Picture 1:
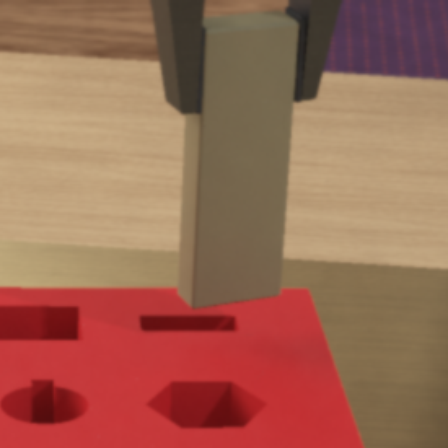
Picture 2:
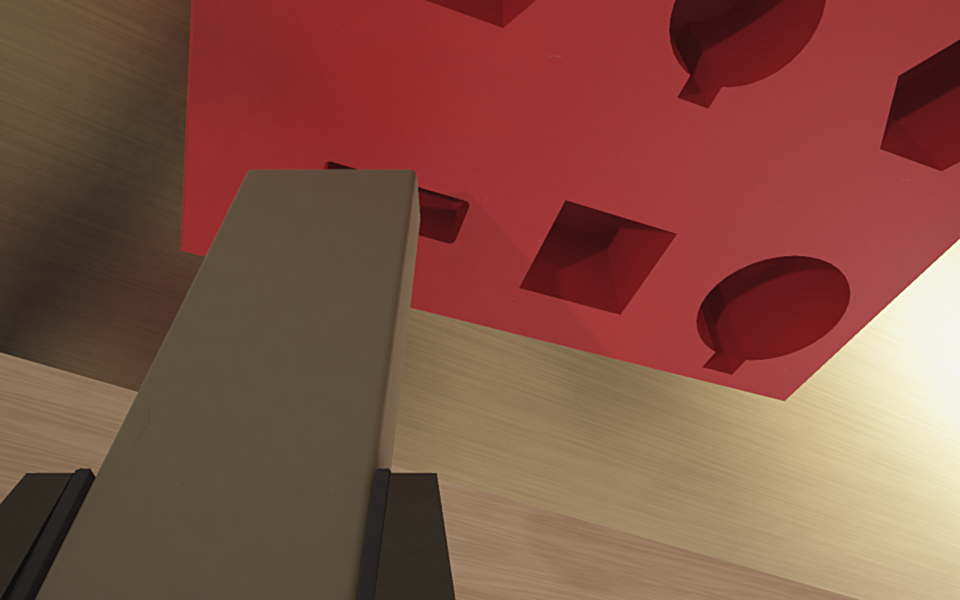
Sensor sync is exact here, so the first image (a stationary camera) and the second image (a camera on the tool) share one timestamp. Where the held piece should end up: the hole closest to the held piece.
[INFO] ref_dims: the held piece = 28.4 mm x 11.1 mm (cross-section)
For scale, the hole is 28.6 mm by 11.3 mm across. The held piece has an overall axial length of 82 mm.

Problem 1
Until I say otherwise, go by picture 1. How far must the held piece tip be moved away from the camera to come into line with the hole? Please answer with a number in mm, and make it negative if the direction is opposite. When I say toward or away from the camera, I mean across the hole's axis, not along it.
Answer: 6.0
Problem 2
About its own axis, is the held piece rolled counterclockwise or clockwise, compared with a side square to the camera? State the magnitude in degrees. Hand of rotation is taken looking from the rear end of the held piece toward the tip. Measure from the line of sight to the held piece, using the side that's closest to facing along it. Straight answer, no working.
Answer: counterclockwise, 26.5°
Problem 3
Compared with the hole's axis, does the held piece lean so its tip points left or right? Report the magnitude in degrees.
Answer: left, 0.2°
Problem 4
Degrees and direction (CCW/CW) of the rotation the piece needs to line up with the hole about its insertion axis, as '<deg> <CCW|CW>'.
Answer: 19.1 CW
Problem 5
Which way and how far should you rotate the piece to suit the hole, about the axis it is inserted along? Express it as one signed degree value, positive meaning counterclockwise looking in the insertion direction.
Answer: -19.1°
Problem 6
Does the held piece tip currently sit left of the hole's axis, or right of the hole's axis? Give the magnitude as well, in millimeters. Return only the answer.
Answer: right, 11.2 mm
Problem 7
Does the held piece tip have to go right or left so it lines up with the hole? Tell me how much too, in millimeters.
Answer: left, 11.2 mm
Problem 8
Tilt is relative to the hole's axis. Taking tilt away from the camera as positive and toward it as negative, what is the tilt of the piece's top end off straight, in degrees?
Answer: -2.0°
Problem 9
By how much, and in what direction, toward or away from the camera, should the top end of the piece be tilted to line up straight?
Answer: 2.0° away from the camera
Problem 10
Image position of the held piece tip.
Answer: (229, 296)
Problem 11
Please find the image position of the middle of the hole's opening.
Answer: (188, 323)
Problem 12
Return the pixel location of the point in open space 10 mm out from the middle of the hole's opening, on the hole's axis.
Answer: (190, 291)
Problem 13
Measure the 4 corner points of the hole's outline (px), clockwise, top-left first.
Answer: (138, 315), (235, 315), (239, 331), (141, 331)
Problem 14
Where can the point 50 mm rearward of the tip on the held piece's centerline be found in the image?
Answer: (238, 131)
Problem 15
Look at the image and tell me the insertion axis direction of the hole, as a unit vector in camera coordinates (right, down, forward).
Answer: [-0.06, 0.88, 0.47]
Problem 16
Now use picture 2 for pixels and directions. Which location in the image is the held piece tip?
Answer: (336, 194)
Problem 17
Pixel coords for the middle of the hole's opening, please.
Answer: (392, 204)
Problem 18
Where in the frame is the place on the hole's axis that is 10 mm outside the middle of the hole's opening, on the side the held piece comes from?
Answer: (387, 236)
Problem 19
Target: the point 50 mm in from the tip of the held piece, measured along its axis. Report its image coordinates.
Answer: (267, 431)
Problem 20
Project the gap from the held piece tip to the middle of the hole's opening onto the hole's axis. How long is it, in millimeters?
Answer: 11.7 mm
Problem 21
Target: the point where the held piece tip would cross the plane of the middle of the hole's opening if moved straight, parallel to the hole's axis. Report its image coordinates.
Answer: (347, 158)
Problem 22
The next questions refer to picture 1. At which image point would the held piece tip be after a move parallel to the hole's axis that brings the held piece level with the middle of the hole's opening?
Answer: (227, 333)
